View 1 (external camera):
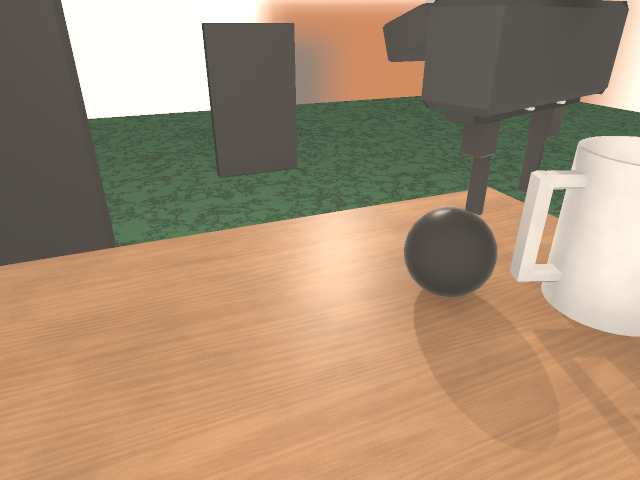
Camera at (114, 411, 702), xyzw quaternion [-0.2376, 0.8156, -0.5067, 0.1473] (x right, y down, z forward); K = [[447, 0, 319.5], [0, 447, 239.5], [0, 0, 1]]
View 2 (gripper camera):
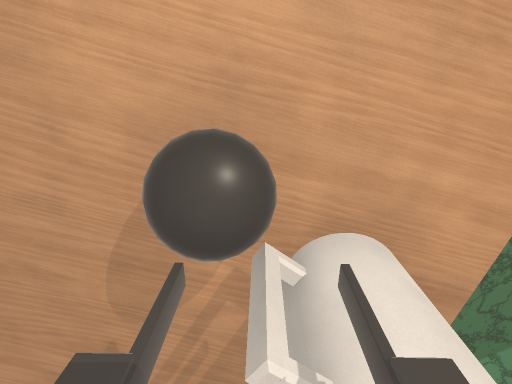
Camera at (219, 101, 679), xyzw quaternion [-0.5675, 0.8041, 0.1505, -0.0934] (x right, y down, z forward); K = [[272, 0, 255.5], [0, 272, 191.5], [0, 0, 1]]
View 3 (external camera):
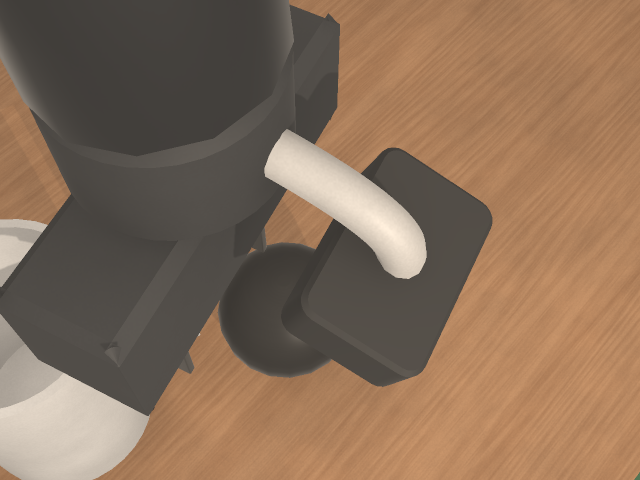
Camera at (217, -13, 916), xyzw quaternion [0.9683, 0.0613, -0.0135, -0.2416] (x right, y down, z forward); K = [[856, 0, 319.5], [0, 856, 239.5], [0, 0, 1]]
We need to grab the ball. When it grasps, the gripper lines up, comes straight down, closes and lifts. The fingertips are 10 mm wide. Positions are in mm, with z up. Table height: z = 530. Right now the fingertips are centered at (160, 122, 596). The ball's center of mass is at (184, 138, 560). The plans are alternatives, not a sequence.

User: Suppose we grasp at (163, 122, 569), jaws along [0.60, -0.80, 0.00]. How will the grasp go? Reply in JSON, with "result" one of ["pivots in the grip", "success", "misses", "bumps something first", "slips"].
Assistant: {"result": "slips"}

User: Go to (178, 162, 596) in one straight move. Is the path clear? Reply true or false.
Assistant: true

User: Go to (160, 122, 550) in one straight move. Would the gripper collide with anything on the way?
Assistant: Yes

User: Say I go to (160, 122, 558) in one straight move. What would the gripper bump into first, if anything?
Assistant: The ball
